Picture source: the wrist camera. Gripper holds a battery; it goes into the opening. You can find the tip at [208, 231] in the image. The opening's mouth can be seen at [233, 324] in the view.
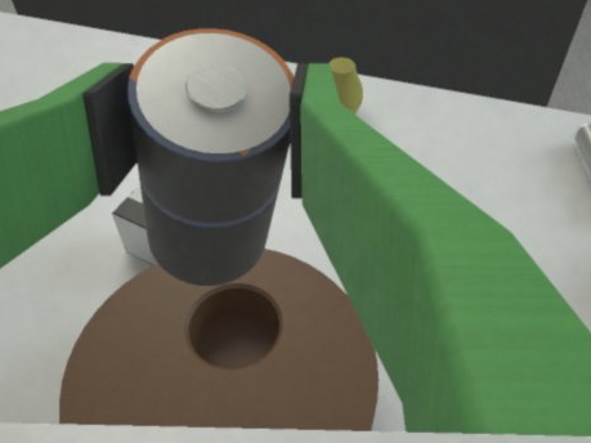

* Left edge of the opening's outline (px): [188, 334]
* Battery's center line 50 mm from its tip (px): [214, 123]
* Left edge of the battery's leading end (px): [147, 240]
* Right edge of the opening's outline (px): [278, 314]
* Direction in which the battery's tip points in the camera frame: [-0.17, 0.48, 0.86]
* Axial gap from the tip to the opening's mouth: 67.3 mm
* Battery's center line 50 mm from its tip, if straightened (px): [180, 89]
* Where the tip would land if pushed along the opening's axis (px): [231, 346]
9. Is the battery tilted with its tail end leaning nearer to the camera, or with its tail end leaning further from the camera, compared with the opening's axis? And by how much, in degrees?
Nearer, 13°
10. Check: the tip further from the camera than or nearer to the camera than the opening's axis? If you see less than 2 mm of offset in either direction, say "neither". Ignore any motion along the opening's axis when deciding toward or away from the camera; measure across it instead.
Nearer
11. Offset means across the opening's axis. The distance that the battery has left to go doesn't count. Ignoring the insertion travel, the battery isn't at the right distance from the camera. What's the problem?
It's too close to the camera.
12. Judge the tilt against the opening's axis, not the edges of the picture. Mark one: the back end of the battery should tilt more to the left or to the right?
left
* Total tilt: 14°
